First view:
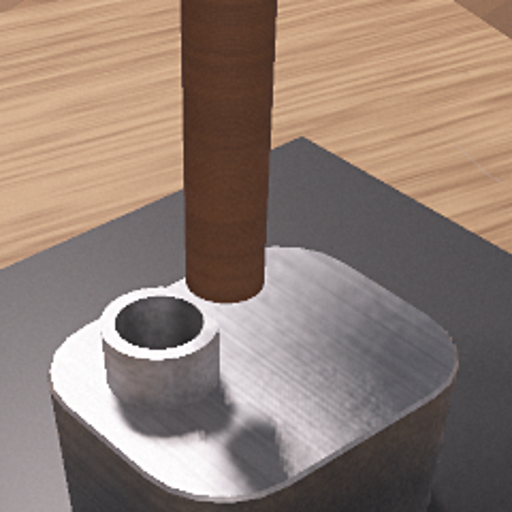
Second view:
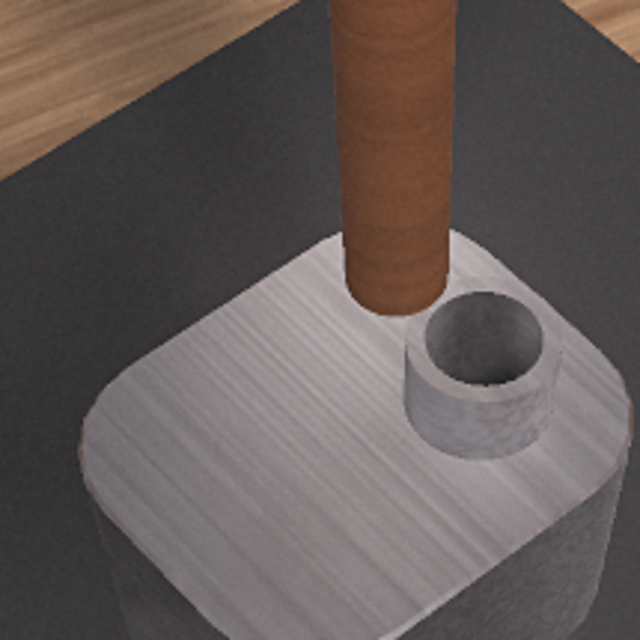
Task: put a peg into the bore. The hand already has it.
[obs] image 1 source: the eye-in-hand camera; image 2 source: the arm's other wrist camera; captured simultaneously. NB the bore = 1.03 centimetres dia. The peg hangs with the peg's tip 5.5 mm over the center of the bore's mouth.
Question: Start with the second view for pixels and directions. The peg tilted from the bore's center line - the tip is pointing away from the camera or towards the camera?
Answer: away
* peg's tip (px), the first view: [225, 281]
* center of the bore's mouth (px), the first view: [159, 322]
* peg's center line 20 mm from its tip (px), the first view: [227, 73]
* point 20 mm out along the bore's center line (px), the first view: [146, 135]
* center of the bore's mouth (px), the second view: [484, 338]
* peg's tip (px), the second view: [396, 274]
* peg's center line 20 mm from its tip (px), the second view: [393, 36]
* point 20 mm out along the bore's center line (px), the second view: [502, 116]
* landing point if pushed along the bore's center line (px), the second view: [396, 329]
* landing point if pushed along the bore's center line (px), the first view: [225, 327]
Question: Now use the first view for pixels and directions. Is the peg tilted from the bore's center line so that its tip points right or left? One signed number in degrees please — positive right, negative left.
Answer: -1
